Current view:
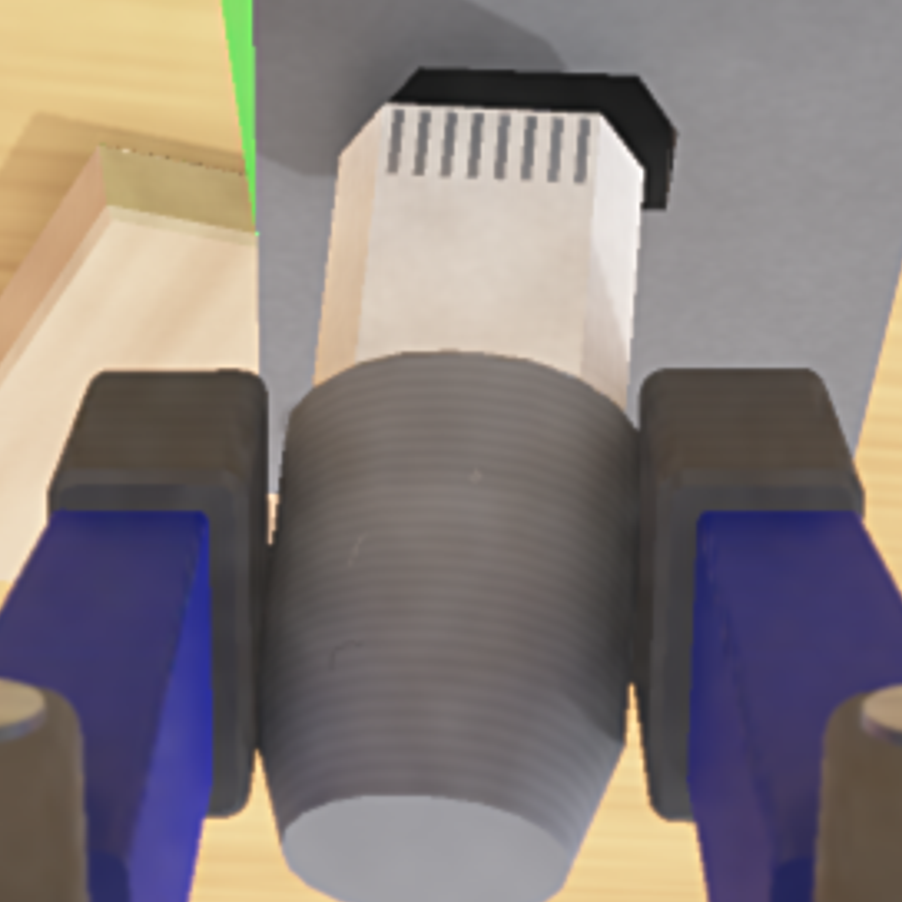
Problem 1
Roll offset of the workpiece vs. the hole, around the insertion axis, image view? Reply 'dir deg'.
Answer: ccw 2
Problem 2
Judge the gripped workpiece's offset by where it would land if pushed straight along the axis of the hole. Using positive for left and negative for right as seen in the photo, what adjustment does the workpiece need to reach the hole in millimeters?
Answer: -1.3 mm
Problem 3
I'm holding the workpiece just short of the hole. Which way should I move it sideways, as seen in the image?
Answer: Right.
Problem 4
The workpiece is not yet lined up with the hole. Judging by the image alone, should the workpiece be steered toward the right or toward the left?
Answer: Toward the right
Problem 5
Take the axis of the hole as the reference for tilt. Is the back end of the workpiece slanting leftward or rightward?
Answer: It slants leftward.
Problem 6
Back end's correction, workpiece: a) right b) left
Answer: a
